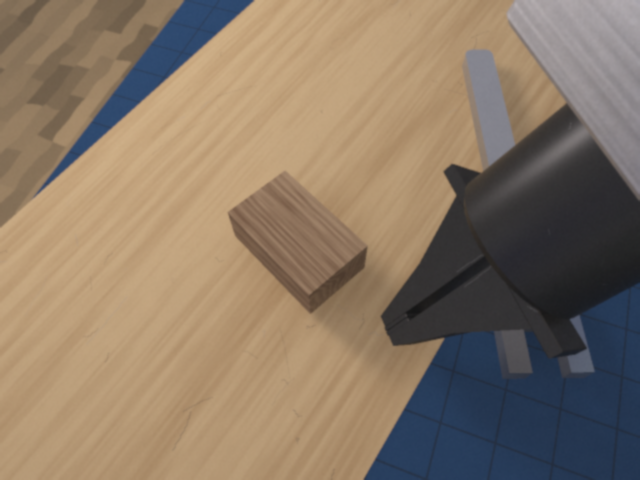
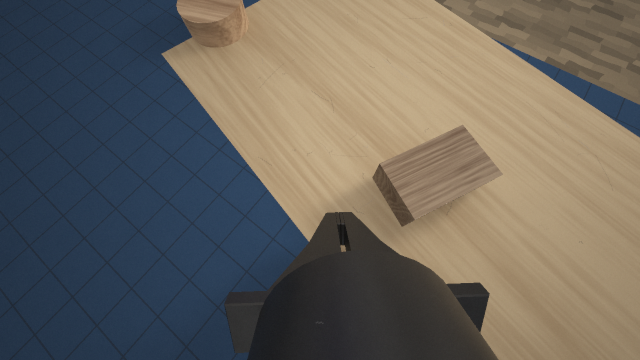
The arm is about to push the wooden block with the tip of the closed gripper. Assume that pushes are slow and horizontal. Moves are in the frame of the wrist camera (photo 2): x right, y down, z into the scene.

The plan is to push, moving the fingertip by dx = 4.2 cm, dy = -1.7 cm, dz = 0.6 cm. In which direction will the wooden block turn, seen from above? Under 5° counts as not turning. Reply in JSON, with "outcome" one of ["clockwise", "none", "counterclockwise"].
{"outcome": "none"}

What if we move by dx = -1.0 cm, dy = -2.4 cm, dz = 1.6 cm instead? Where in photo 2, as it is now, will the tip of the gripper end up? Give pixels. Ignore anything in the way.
(322, 182)
